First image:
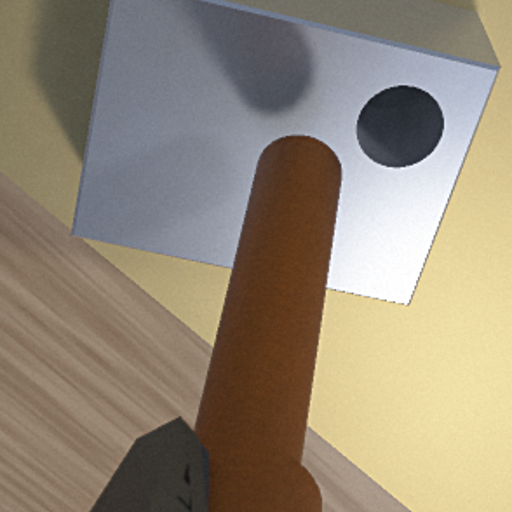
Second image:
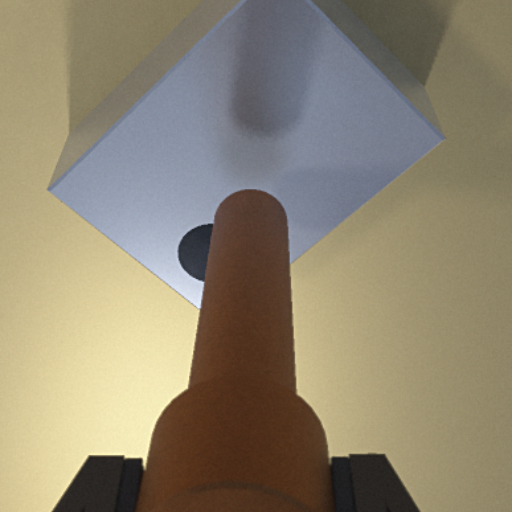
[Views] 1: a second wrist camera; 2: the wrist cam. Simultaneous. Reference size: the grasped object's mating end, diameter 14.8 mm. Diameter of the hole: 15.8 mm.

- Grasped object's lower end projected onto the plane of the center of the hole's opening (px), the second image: x=250, y=188
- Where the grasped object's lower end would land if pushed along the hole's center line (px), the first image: x=296, y=136
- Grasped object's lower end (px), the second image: x=250, y=223
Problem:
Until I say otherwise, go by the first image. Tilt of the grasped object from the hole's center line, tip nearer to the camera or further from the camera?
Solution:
Nearer
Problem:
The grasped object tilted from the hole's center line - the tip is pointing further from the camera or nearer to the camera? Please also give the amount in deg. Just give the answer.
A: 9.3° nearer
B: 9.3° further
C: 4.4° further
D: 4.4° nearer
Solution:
D
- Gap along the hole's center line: 15 mm
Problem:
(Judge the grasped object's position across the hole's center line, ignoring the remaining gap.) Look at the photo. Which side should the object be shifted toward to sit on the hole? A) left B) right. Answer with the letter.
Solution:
B
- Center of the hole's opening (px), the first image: x=400, y=127
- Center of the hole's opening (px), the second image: x=213, y=253
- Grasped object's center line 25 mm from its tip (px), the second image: x=248, y=276
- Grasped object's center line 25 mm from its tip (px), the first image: x=282, y=259
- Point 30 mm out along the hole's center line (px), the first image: x=419, y=207
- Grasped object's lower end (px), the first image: x=299, y=172
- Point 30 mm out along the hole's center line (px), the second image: x=207, y=338
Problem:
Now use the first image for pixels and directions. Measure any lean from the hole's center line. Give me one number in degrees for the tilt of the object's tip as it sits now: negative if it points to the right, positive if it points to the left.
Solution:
-8.9°
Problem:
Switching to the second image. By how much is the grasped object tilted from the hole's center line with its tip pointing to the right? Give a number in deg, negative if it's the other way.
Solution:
+1.4
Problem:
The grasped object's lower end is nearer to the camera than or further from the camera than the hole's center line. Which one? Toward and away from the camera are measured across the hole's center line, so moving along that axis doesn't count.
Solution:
Nearer
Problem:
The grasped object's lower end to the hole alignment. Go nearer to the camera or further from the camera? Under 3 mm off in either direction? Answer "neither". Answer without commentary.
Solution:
Further
